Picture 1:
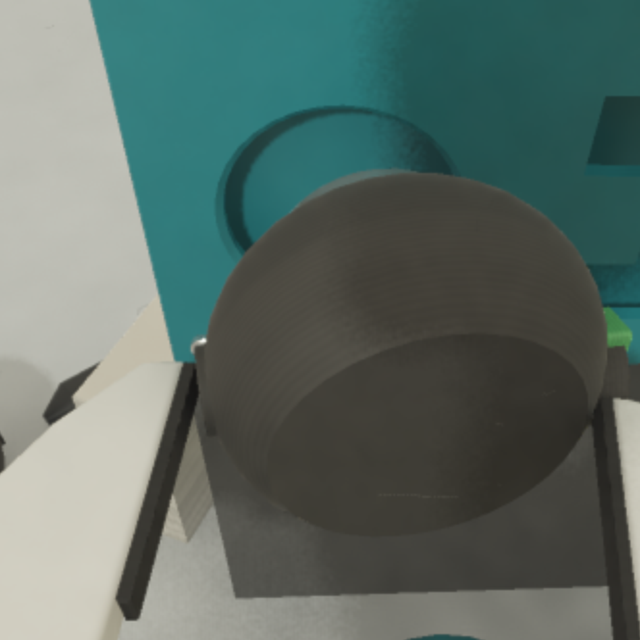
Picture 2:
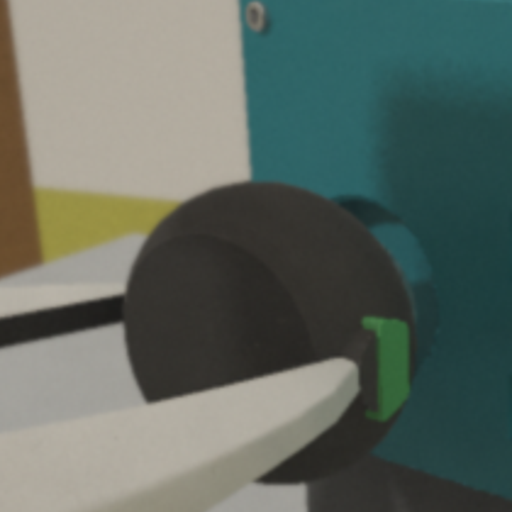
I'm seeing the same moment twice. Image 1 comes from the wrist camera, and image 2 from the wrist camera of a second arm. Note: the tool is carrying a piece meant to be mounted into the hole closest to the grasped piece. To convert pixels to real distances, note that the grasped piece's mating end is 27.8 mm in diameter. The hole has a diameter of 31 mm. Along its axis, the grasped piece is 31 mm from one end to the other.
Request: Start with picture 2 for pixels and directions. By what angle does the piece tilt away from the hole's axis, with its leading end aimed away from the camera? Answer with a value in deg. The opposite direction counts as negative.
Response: +8
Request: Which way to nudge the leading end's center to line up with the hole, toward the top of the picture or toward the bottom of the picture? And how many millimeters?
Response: up, 1 mm
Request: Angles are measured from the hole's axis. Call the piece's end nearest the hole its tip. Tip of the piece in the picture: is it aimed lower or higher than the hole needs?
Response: higher
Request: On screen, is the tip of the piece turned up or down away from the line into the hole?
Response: up
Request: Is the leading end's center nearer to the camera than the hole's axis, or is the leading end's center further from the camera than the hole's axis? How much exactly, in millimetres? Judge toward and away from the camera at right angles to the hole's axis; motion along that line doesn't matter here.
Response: nearer, 4 mm
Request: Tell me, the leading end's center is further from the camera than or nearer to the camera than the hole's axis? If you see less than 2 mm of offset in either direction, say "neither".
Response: nearer
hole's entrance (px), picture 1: (342, 220)
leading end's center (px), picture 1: (374, 258)
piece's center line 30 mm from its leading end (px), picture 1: (429, 445)
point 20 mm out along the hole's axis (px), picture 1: (346, 329)
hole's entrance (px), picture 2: (363, 294)
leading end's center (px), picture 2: (347, 307)
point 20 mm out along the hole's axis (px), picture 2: (272, 319)
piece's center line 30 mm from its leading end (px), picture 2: (220, 355)
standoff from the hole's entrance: 8 mm
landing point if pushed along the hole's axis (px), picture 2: (380, 297)
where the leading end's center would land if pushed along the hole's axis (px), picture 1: (372, 219)
